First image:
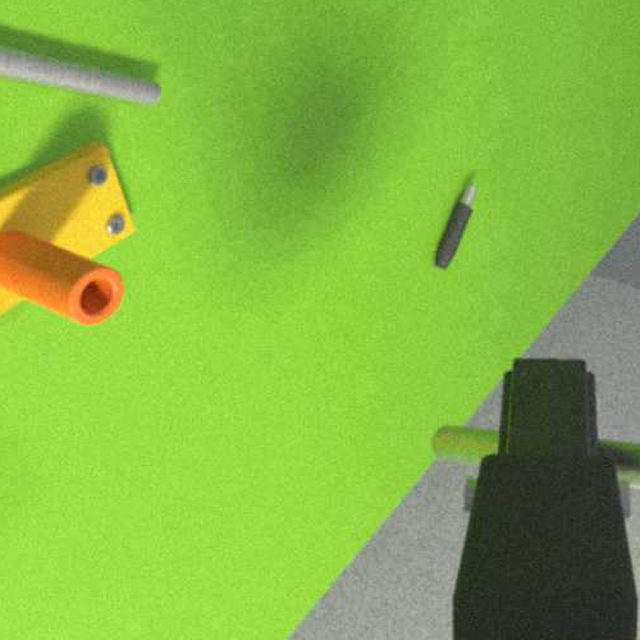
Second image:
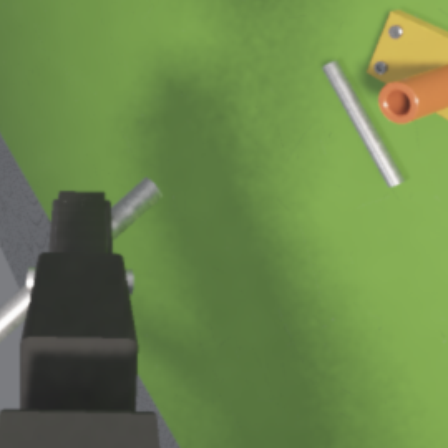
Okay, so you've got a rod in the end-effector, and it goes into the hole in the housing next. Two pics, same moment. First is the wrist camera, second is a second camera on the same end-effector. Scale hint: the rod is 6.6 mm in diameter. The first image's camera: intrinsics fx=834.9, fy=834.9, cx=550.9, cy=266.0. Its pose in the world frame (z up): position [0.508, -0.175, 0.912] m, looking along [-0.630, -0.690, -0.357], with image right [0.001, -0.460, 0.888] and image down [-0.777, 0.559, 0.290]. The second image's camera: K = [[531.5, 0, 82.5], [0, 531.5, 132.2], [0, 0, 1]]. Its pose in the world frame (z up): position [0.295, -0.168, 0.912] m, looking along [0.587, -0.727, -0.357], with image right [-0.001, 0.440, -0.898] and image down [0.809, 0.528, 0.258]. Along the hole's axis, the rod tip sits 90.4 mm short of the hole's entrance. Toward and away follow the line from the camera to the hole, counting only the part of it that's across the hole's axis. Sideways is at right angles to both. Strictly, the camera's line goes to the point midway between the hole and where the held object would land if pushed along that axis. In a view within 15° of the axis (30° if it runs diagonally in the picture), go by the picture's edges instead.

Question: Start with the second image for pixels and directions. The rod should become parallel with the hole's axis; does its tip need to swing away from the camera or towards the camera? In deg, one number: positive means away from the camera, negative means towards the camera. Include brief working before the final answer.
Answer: If it were straight, the rod would be seen about 64° from end-on
It's seen about 83° from end-on
Its rear end leans 83 - 64 = 19° away from the camera, so its tip points towards the camera
=> +19
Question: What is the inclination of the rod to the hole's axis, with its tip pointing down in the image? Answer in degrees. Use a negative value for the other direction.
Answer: -22
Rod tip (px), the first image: (445, 443)
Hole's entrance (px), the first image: (98, 296)
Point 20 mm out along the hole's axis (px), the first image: (164, 325)
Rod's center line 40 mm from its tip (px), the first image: (620, 463)
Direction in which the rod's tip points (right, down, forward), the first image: [-0.74, 0.07, 0.67]
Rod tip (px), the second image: (154, 186)
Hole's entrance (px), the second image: (396, 103)
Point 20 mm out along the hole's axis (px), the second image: (351, 119)
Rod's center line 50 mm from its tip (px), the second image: (6, 318)
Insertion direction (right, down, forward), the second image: [0.90, -0.26, 0.36]
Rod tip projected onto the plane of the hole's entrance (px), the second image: (395, 103)
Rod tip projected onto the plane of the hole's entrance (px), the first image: (100, 293)
